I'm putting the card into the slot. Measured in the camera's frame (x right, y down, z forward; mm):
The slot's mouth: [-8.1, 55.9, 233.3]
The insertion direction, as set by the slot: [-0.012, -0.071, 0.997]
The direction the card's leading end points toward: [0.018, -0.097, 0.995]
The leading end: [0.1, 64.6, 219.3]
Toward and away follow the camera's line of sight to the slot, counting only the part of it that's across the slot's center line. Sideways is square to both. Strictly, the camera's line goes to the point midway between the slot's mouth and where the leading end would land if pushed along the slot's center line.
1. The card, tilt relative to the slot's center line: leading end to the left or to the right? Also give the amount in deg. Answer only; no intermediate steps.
right, 2°
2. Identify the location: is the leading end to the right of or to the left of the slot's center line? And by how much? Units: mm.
right, 8.1 mm
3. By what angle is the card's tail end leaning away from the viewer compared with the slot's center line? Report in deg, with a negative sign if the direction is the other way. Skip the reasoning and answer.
2
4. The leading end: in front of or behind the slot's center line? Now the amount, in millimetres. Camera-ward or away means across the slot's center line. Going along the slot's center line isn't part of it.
behind, 7.5 mm
